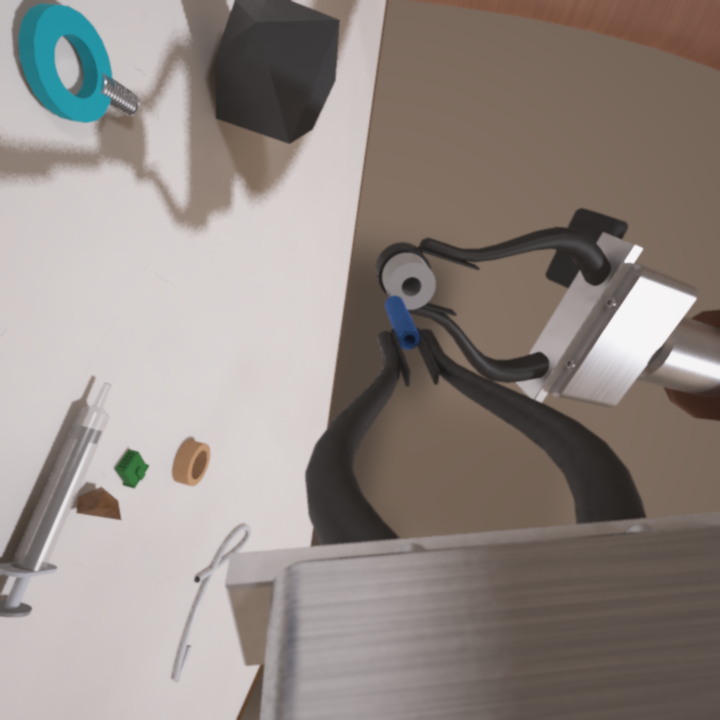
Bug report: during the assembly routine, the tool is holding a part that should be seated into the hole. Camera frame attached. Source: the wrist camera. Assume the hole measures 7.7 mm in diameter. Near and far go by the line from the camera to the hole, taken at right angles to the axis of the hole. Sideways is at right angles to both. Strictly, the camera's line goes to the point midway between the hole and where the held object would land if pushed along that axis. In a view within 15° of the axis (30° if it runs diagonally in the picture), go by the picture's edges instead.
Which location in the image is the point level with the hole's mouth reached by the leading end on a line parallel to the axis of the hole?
x=393, y=302
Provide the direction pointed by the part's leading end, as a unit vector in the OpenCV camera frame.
[-0.09, -0.48, 0.87]
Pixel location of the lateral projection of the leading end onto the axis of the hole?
x=412, y=288
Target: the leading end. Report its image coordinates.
x=394, y=304
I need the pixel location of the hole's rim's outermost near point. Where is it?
x=407, y=278
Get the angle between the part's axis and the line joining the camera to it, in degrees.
24°
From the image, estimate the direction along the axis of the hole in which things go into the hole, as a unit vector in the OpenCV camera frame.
[-0.09, -0.48, 0.87]
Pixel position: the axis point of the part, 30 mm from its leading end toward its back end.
x=409, y=339
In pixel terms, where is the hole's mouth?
x=411, y=286
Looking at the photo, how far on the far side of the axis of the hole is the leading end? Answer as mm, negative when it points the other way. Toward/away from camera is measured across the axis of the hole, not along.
2.4
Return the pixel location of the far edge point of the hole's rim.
x=415, y=295
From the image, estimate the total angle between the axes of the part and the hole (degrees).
0°
